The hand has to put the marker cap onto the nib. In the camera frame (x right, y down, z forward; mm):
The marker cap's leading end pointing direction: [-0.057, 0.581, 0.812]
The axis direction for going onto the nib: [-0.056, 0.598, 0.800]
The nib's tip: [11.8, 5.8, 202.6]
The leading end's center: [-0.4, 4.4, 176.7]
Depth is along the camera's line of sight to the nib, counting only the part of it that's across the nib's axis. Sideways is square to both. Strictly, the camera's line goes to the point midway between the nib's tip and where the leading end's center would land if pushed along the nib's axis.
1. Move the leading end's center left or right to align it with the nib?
right
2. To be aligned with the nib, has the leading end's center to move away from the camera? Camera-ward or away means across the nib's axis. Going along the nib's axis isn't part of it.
yes
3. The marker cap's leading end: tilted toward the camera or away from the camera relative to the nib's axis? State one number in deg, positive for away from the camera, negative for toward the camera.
1
